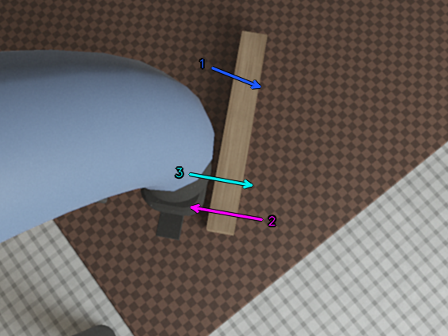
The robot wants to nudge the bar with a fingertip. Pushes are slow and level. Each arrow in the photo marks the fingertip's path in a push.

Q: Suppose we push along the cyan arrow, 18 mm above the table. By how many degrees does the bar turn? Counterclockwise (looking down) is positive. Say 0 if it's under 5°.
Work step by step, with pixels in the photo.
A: The push goes from (190, 174) to (251, 185).
In the photo, it goes mostly right.
The center of mass is at (237, 131).
The push's line passes below the center of mass.
Pushing right, below the center of mass, turns it counterclockwise.
Answer: 21
